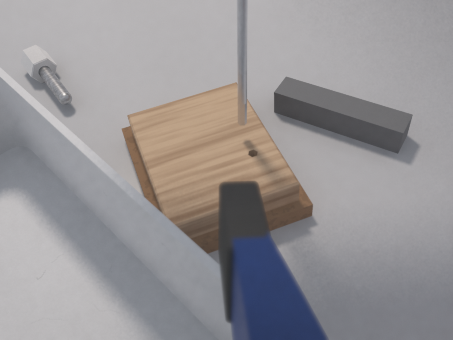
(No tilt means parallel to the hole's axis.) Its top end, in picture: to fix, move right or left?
left
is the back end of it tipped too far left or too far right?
right
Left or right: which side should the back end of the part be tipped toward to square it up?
Left
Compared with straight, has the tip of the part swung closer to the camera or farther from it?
closer
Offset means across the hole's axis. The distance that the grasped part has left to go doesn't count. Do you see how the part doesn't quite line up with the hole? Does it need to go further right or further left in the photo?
It needs to go further right.
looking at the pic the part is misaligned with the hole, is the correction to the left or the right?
to the right
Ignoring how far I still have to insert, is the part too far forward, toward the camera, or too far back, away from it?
It's too far back.
